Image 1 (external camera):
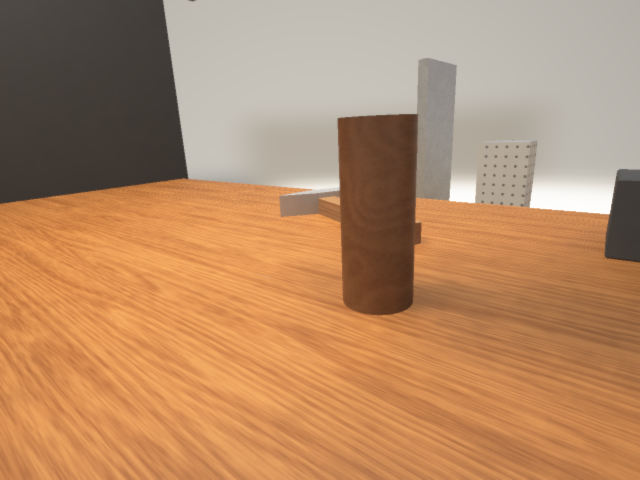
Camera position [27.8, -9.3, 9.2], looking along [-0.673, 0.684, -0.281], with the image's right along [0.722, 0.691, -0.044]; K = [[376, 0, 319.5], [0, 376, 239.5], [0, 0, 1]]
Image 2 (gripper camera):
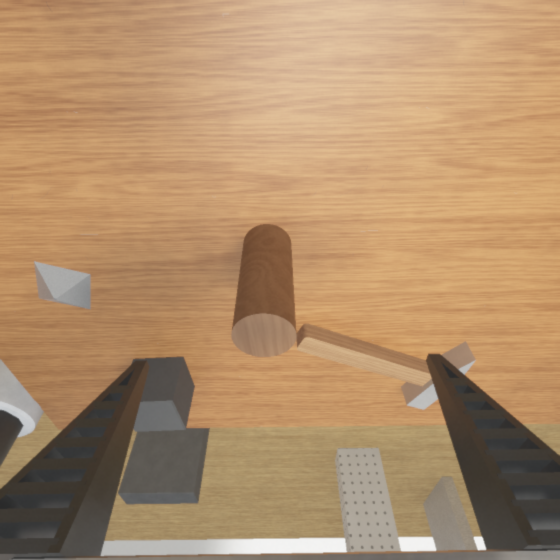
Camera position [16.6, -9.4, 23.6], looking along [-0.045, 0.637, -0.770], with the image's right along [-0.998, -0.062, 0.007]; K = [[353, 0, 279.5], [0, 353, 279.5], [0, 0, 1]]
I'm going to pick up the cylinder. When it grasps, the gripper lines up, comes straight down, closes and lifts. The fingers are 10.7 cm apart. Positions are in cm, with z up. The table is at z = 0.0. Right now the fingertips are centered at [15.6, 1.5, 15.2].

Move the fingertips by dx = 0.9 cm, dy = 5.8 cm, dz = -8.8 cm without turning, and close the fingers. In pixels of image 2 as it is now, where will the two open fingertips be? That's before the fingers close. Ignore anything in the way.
[185, 309] and [343, 305]

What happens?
It's held firmly, and lifts cleanly.
